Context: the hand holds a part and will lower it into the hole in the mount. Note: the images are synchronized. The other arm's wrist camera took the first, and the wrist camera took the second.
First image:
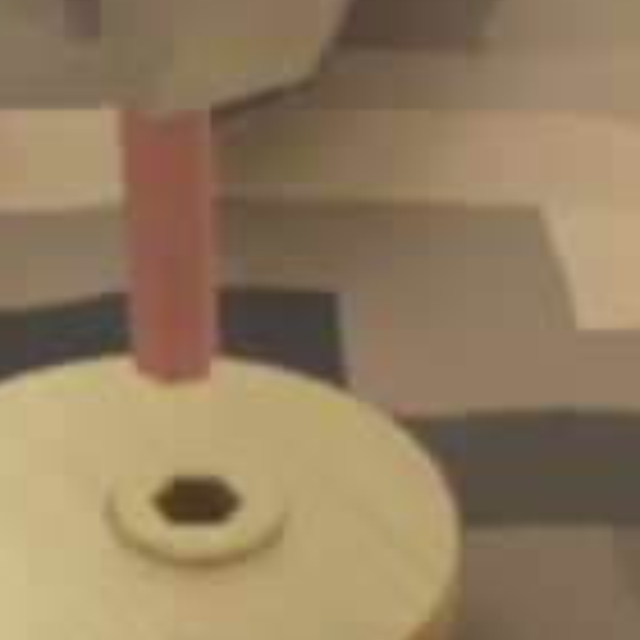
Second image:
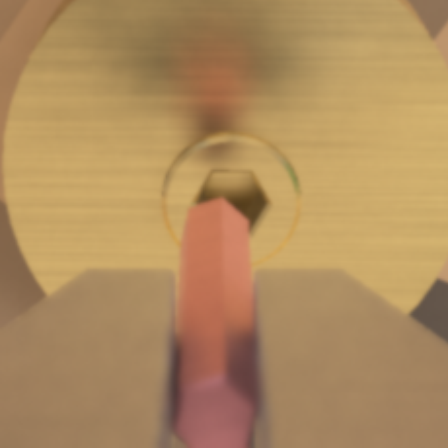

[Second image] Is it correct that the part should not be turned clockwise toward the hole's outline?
No

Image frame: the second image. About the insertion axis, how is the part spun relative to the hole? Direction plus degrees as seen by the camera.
CCW 18°

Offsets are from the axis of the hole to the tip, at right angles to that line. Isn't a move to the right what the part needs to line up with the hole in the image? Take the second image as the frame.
Yes

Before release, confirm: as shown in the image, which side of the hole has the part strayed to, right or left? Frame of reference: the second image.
Left

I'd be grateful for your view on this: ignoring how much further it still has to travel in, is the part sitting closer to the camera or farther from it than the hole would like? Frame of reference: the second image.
closer

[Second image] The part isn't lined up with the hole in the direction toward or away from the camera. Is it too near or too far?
Too near

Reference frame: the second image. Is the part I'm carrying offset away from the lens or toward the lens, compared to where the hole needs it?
It's offset toward the lens.
